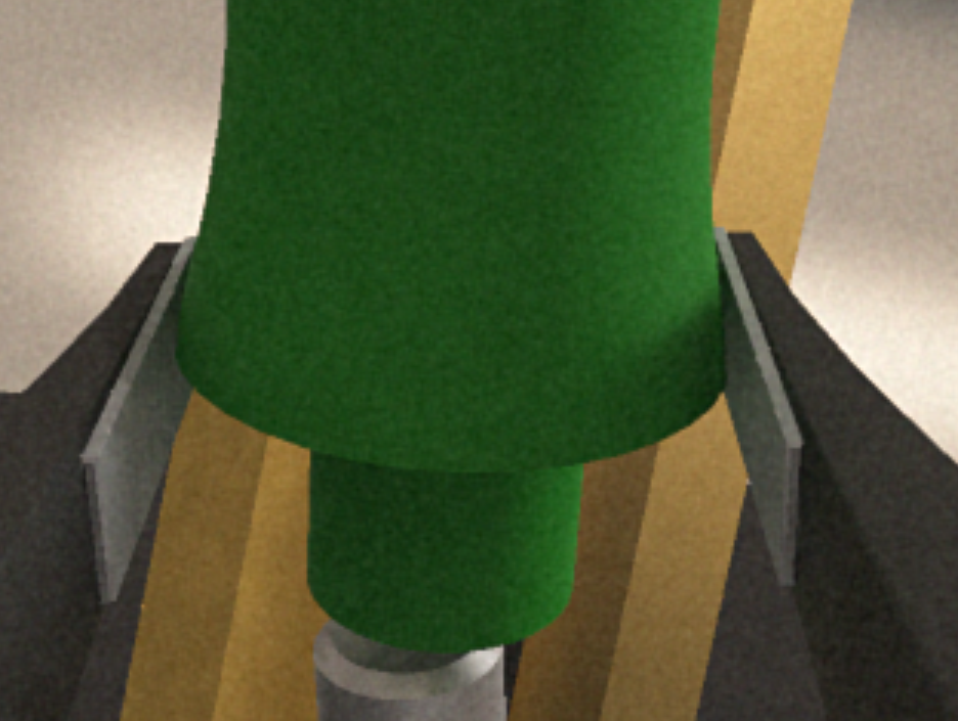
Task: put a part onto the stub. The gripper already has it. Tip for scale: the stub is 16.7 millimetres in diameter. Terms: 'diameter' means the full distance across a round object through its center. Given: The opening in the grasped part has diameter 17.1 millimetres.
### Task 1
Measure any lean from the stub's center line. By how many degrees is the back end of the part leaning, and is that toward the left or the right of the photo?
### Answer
5°, toward the right.

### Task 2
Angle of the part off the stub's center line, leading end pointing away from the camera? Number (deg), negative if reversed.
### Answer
+1

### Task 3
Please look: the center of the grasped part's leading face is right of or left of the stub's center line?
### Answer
Right

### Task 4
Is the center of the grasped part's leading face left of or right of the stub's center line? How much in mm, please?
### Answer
3 mm right

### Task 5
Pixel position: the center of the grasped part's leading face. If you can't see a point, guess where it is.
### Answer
(440, 578)

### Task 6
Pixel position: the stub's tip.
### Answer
(407, 628)

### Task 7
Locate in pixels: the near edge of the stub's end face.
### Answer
(408, 673)

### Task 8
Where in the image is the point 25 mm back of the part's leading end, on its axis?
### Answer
(455, 315)

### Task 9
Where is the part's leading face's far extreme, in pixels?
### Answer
(436, 511)

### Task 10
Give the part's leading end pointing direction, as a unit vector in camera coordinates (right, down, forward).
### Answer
[-0.07, 0.93, 0.37]

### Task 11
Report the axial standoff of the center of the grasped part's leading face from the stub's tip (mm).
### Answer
5

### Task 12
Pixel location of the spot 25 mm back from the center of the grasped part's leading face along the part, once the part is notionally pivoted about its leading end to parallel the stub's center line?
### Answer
(431, 314)

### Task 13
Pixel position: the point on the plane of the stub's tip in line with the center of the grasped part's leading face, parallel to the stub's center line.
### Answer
(442, 622)
